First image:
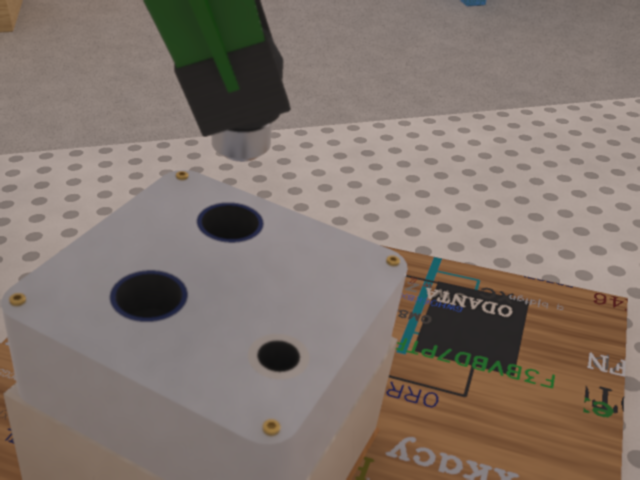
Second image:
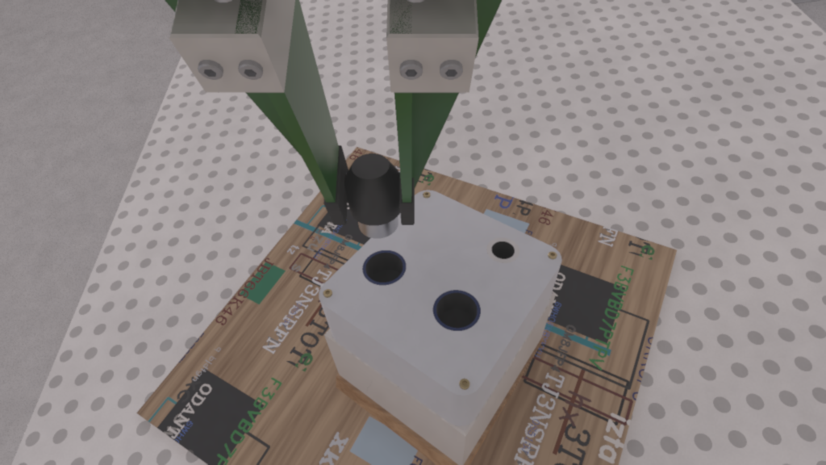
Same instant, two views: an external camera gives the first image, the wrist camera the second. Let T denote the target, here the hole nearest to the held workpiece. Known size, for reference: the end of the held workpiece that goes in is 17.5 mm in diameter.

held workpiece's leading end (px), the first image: [241, 150]
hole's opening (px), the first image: [230, 221]
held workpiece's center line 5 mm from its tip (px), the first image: [241, 136]
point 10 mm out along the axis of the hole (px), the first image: [231, 196]
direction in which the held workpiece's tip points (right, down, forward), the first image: [-0.08, 0.78, 0.62]
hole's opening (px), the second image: [384, 267]
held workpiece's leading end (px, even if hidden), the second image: [379, 226]
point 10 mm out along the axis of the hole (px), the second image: [382, 254]
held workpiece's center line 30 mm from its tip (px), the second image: [372, 177]
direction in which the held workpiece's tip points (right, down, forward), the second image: [0.03, 0.64, 0.77]
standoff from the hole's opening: 27 mm
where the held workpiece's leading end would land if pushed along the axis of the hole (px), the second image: [384, 263]
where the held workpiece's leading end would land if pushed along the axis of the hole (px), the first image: [237, 222]

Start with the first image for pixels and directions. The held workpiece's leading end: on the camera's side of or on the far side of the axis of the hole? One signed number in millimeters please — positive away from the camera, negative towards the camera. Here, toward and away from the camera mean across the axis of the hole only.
0

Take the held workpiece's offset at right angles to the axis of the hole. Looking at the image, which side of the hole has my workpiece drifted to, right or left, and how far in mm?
Right, 2 mm

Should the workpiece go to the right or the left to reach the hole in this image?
The left

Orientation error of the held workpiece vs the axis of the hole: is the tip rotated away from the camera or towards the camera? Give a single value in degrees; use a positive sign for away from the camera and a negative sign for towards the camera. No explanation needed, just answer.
1
